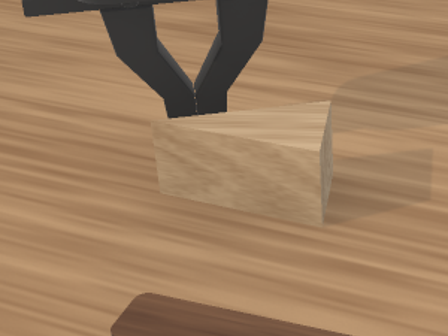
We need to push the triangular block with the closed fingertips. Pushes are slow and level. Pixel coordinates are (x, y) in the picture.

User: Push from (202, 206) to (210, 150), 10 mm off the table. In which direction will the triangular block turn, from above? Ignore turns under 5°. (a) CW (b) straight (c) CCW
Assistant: a
